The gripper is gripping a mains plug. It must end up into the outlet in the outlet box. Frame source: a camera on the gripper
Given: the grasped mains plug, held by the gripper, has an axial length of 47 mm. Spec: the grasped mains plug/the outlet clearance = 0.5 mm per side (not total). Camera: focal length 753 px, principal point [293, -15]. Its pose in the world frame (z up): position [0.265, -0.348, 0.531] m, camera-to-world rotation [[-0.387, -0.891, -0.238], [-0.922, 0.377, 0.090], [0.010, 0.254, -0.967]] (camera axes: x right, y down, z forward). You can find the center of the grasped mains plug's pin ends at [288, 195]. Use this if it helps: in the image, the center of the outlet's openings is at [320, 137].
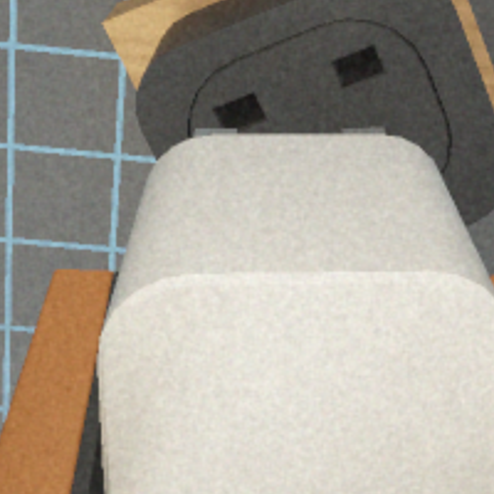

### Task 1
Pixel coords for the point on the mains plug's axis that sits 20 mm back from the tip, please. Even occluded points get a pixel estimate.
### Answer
[294, 275]

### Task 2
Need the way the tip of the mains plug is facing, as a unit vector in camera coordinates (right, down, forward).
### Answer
[-0.04, -0.24, 0.97]

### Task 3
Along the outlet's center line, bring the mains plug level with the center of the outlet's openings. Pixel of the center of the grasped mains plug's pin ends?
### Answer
[288, 148]

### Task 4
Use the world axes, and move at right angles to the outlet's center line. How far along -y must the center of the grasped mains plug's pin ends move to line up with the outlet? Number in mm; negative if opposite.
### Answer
5.9

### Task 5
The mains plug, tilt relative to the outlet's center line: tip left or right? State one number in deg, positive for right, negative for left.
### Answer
-2.0

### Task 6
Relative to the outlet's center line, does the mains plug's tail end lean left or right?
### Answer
Right

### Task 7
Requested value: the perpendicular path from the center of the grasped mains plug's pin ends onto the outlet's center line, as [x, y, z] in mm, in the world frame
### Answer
[-0.3, -5.9, 0.0]

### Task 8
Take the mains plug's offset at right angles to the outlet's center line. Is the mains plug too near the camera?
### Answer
No

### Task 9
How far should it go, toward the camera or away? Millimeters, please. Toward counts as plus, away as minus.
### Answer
+1.7 mm

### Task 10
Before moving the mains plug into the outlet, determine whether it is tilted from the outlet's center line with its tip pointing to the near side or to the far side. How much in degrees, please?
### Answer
0.7° to the far side

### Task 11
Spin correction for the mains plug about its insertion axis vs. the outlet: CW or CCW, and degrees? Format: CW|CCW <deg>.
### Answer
CCW 23.7

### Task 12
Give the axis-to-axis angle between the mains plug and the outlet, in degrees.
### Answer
2.1
